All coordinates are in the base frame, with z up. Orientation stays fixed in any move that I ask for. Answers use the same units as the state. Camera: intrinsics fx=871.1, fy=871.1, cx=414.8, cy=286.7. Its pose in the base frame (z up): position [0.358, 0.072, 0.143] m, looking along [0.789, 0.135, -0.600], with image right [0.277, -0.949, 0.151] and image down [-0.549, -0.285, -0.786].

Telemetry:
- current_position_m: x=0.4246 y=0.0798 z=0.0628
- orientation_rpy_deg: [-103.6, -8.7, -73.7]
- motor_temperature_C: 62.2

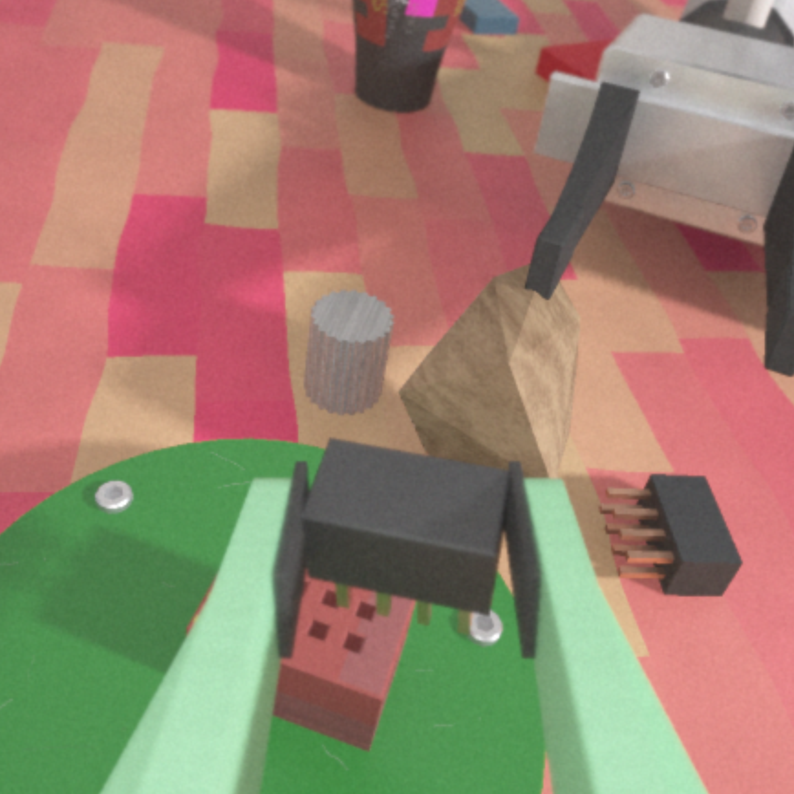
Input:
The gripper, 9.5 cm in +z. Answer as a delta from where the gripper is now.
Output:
x=0.0000 y=0.0000 z=0.0950

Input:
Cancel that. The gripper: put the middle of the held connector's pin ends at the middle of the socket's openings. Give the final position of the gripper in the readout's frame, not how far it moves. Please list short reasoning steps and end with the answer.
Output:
Now at x=0.4246 y=0.0798 z=0.0628
Move by x=0.0014 y=0.0132 z=-0.0122
x: 0.4246 + 0.0014 = 0.4260
y: 0.0798 + 0.0132 = 0.0930
z: 0.0628 - 0.0122 = 0.0506
=> x=0.4260 y=0.0930 z=0.0506
